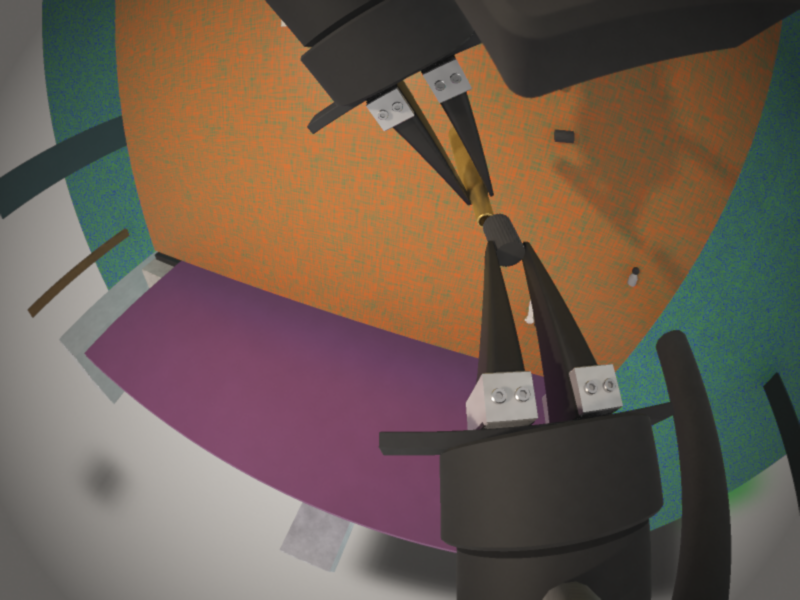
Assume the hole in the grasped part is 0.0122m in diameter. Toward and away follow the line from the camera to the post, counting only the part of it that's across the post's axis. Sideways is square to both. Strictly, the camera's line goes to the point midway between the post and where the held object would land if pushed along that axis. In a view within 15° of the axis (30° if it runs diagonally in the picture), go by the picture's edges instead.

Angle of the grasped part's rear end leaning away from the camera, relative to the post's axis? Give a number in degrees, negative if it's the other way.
-5

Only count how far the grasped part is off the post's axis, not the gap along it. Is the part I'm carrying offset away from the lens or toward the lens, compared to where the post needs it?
It's offset toward the lens.

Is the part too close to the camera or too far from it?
Too close

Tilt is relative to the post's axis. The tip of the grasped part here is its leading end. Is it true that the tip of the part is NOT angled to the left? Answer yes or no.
no

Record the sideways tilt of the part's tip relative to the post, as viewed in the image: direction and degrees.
Left, 5°

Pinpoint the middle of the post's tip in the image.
(486, 221)

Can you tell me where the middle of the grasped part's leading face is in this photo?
(496, 225)

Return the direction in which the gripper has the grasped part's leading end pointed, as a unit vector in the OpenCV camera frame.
[-0.05, -0.74, 0.67]

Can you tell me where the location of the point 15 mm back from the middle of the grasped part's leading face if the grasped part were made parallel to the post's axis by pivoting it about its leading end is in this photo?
(502, 245)

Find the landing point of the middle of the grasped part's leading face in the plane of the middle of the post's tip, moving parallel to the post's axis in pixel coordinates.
(493, 214)
